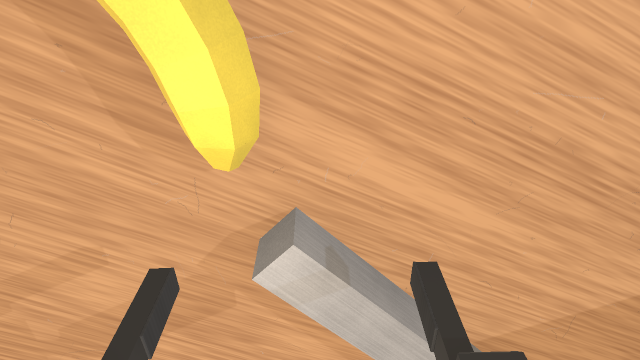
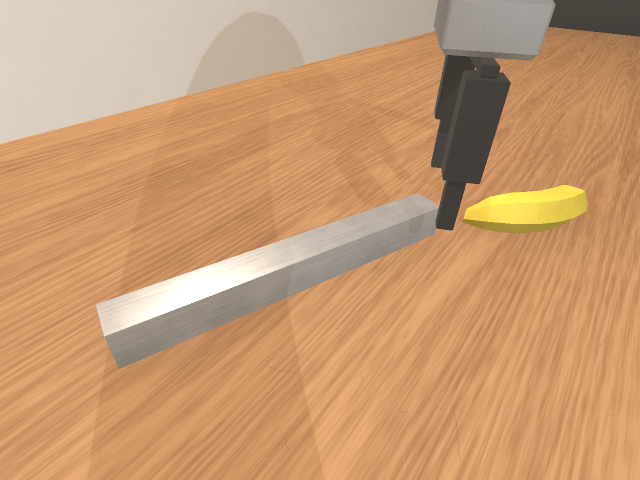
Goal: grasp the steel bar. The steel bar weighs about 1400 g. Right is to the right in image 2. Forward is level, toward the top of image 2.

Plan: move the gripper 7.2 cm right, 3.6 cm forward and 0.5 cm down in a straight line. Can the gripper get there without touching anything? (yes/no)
yes
